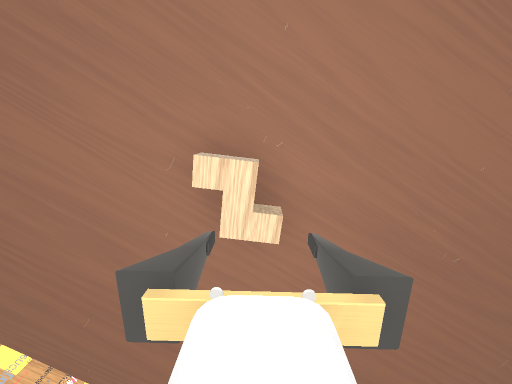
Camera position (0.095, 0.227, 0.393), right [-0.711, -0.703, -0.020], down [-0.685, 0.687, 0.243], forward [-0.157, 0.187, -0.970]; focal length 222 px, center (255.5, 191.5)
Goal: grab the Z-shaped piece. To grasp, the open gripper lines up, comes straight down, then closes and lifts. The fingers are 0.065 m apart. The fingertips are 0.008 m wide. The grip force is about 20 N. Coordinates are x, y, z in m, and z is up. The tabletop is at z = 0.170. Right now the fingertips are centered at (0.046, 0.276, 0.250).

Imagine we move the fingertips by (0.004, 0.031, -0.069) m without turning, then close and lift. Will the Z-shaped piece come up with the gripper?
No.

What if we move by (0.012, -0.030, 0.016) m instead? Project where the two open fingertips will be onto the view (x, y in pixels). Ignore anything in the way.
(229, 202) and (338, 204)

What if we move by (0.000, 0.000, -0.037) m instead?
(223, 217) and (298, 218)

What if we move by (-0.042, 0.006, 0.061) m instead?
(246, 357) and (384, 361)

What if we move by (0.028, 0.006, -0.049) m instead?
(198, 197) and (270, 198)
